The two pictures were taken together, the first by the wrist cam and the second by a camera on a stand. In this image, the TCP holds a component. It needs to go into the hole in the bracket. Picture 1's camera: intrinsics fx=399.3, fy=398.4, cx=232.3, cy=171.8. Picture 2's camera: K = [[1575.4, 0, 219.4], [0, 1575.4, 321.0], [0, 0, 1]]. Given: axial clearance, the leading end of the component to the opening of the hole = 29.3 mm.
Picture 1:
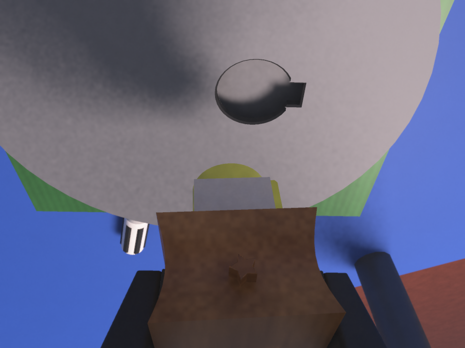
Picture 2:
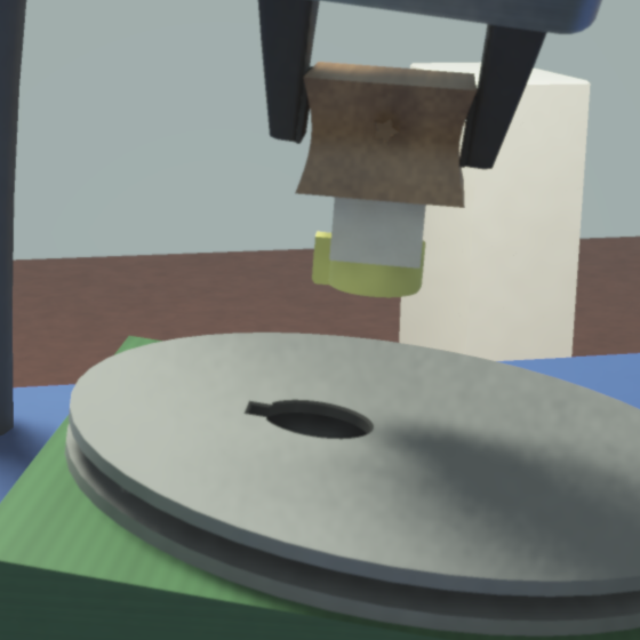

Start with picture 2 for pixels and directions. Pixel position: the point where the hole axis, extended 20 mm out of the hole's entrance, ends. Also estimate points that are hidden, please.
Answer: [330, 334]

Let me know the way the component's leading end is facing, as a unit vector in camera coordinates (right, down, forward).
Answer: [-0.06, 0.96, 0.26]

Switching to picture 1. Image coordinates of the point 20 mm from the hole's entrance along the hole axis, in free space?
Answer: [257, 134]

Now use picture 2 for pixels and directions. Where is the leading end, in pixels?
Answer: [374, 286]

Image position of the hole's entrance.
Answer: [317, 418]

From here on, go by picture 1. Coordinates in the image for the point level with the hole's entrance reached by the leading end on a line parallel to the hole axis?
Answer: [228, 124]

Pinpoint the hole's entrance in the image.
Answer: [254, 94]

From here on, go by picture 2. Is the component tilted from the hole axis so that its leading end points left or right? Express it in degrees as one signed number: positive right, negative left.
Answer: 4

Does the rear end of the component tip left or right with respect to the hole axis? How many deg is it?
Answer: 4° left

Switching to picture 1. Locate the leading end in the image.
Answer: [228, 187]

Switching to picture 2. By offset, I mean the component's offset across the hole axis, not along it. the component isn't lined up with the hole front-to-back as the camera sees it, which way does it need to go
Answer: forward, toward the camera

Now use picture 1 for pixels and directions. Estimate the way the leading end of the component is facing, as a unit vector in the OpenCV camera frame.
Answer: [-0.07, -0.72, 0.69]

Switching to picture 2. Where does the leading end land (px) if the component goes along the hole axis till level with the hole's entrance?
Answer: [355, 407]

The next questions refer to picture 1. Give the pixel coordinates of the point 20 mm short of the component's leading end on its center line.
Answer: [233, 244]

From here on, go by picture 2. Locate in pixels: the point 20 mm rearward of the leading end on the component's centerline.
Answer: [381, 199]
